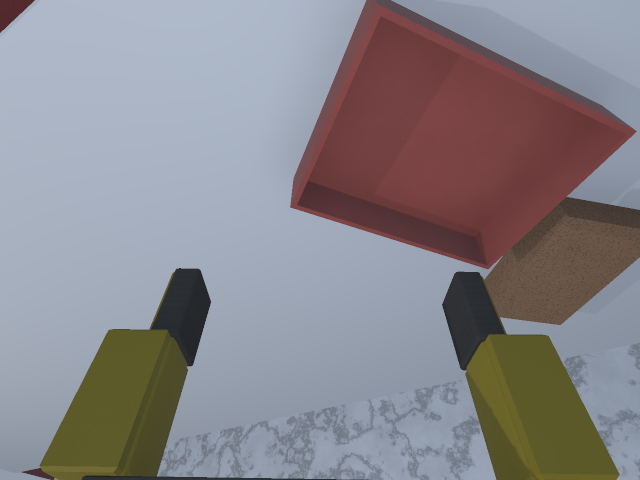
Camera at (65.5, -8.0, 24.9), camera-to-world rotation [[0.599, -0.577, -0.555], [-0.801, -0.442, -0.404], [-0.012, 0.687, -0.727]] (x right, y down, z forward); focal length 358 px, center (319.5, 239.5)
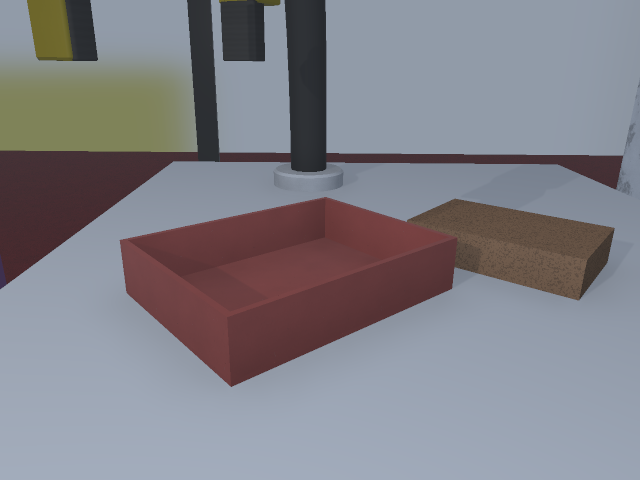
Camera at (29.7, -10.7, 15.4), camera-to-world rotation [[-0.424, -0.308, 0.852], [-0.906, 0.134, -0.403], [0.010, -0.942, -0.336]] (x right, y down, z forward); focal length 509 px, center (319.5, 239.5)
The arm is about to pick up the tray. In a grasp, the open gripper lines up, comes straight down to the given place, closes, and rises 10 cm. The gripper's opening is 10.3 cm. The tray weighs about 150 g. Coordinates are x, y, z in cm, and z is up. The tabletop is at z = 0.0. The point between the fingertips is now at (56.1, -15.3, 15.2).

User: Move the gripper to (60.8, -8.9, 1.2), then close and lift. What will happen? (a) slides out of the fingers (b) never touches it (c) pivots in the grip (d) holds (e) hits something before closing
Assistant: e

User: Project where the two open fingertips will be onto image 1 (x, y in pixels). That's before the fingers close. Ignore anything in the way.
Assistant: (196, 5) and (379, 7)

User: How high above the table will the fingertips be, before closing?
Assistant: 1.2 cm
